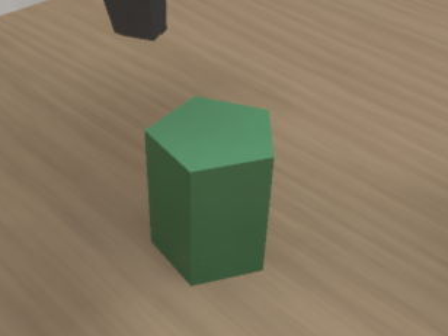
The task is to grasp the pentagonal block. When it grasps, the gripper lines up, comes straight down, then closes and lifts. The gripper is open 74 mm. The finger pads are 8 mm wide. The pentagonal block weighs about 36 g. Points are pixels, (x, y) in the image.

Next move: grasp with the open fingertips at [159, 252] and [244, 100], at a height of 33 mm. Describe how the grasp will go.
It's held firmly, and lifts cleanly.
